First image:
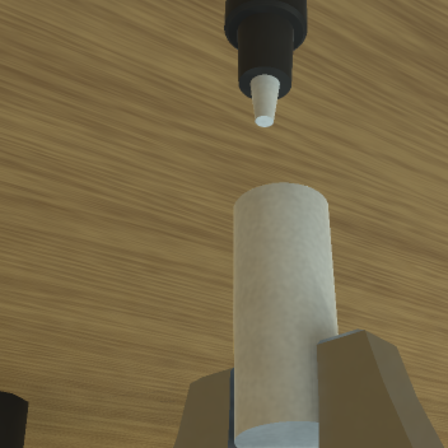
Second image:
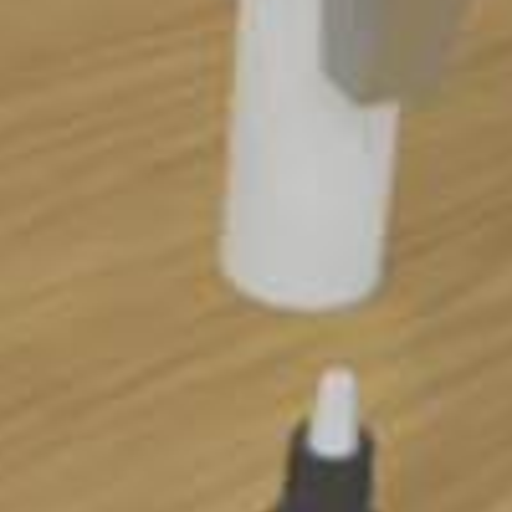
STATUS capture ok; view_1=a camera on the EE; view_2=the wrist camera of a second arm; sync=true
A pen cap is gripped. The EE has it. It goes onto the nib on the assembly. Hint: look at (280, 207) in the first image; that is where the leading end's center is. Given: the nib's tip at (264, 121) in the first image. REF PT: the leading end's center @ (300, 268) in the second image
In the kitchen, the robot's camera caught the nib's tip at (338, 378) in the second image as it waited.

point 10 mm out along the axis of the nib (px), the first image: (263, 183)
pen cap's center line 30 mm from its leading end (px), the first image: (290, 436)
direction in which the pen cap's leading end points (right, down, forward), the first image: [-0.05, -0.82, 0.56]
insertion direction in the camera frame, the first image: [-0.01, -0.83, 0.56]
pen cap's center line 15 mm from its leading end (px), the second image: (316, 105)
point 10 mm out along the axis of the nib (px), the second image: (348, 277)
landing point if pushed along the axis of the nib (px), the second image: (290, 385)
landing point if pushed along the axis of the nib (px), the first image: (281, 137)

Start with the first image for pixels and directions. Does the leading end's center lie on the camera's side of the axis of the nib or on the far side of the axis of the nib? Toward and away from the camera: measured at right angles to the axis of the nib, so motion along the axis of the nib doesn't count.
far side

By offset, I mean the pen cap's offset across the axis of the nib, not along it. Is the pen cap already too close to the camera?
No

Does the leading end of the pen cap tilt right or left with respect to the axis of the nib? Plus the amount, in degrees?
left, 2 degrees

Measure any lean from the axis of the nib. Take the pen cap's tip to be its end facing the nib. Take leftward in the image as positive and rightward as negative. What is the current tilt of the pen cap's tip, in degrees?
2°

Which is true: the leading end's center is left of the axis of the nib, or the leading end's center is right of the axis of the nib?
right
